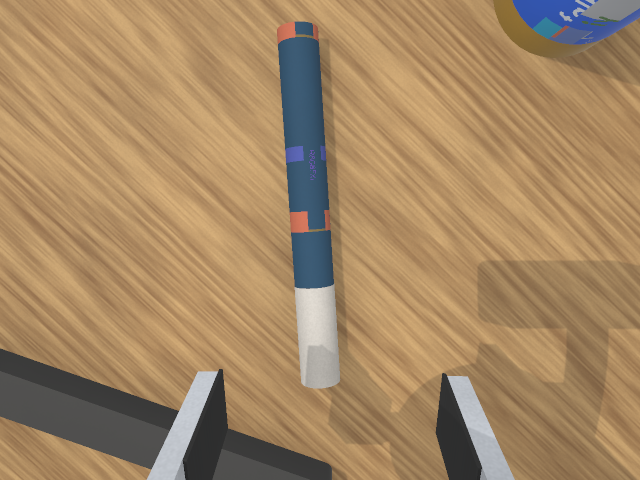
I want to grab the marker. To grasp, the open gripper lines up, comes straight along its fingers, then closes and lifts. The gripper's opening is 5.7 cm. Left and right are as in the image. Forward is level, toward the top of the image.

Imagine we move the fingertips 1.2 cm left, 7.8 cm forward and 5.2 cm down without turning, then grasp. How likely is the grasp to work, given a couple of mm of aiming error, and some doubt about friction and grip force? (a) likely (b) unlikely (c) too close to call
b

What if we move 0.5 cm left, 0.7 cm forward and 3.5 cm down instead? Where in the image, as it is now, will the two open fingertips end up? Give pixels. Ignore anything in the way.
(235, 333) and (399, 336)

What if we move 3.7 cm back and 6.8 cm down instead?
(265, 411) and (398, 414)
